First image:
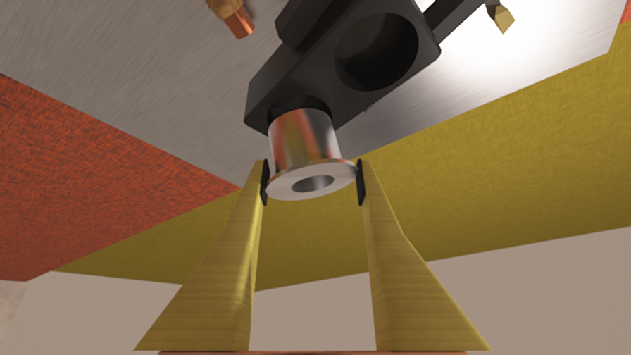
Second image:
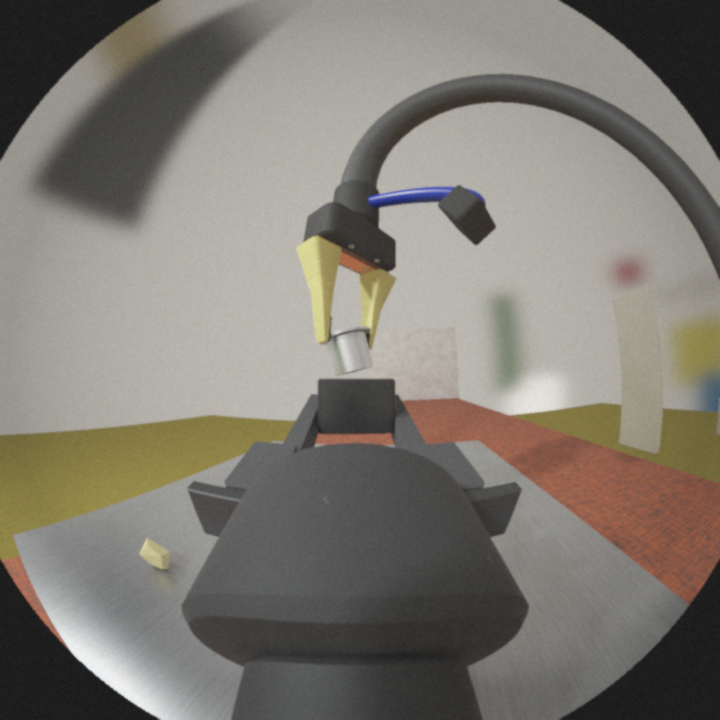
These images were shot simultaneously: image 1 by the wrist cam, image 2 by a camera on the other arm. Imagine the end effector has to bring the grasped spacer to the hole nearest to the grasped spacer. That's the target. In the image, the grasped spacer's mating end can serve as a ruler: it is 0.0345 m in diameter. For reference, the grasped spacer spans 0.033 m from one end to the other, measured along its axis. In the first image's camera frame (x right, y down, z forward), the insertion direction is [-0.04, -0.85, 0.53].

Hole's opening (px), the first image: (299, 120)
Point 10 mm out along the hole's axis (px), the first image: (300, 133)
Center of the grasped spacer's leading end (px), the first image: (300, 128)
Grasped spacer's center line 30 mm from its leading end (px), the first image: (311, 179)

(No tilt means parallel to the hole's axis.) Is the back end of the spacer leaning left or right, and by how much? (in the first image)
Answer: Right, 10°

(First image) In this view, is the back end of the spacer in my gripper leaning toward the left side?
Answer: No
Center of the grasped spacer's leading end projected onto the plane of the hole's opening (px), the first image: (299, 118)
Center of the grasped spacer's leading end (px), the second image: (354, 371)

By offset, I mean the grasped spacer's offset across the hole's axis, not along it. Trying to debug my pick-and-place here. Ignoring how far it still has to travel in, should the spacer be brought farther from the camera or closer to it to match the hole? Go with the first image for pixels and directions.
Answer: Farther

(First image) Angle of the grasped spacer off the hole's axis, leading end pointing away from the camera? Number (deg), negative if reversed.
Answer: -10
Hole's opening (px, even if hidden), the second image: (353, 380)
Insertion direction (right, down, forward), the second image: [0.00, 1.00, -0.09]
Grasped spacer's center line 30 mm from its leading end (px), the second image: (345, 337)
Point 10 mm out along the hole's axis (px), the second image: (353, 368)
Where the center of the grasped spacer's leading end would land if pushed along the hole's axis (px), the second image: (354, 380)

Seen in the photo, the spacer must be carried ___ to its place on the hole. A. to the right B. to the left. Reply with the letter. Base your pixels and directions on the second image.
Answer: B

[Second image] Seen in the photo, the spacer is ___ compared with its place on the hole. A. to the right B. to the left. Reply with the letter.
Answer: A
